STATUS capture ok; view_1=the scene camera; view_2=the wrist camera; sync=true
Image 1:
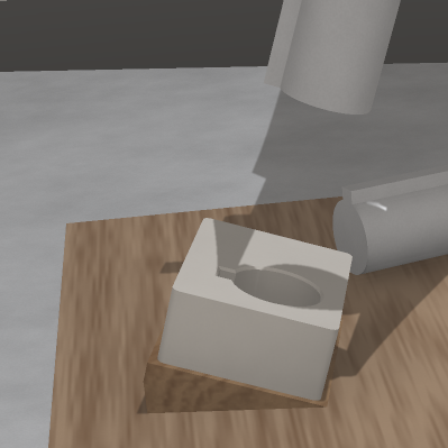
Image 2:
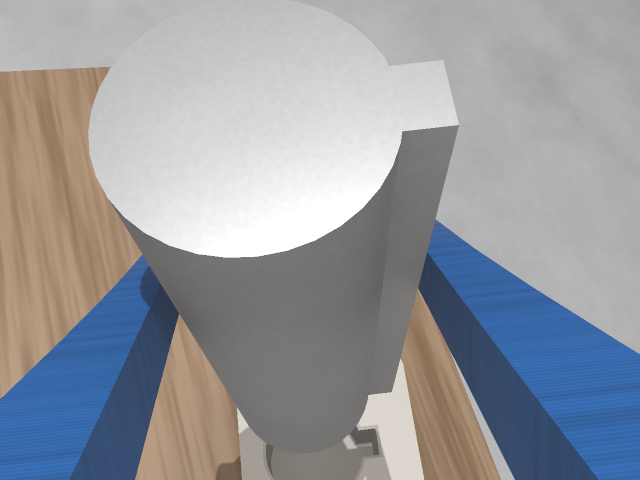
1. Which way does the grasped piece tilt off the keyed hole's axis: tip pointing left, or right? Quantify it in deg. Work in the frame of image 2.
Right, 1.0 degrees
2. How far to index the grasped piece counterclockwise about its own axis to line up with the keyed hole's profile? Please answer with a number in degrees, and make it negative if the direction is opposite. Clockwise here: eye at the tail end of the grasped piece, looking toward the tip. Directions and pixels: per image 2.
0.6
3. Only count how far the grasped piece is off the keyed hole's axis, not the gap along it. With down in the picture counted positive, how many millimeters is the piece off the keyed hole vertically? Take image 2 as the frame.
-2.2 mm
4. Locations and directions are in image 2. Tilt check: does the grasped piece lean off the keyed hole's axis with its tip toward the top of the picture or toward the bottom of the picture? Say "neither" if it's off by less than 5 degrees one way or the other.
neither
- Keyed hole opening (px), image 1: x=277, y=285
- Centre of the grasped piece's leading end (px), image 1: x=325, y=97
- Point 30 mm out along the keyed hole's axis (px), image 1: x=295, y=211
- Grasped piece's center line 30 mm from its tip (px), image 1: x=346, y=15
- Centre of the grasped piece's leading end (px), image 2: x=303, y=385
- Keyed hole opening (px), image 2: x=314, y=449
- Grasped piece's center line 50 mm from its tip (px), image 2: x=289, y=320
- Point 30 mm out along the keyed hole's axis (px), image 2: x=312, y=431
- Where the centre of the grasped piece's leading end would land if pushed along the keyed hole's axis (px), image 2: x=310, y=442
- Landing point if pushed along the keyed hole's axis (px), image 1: x=279, y=288
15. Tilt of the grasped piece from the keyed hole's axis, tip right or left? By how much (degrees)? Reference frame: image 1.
Left, 1.1 degrees
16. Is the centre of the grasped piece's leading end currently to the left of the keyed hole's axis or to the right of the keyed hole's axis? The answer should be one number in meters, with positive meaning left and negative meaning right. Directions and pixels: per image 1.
-0.0010
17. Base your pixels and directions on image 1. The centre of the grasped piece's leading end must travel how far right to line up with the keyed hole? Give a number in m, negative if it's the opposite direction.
-0.0010
